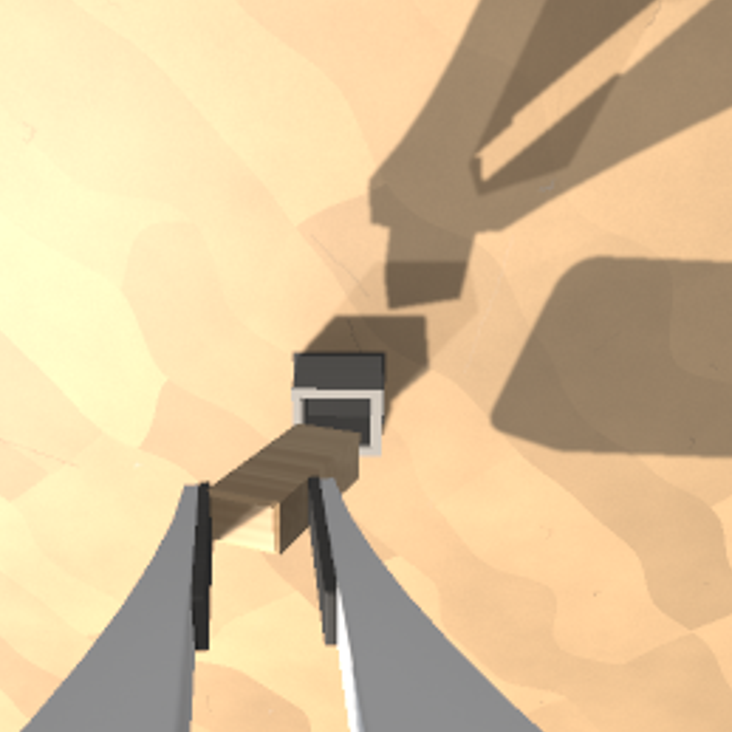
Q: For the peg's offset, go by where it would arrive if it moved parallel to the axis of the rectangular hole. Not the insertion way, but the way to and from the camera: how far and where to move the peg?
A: 3.4 mm farther from the camera
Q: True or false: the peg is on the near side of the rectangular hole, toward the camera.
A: True
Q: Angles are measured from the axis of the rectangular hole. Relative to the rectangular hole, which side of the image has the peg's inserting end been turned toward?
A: Right
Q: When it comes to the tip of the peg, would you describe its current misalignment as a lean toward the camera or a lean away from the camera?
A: Away
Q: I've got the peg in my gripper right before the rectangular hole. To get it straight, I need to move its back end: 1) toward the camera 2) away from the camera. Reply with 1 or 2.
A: 2
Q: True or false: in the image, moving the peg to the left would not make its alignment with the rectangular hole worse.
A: False
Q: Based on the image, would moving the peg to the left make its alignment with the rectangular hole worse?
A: Yes
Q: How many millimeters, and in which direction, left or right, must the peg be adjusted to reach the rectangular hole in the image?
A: 1.4 mm, right
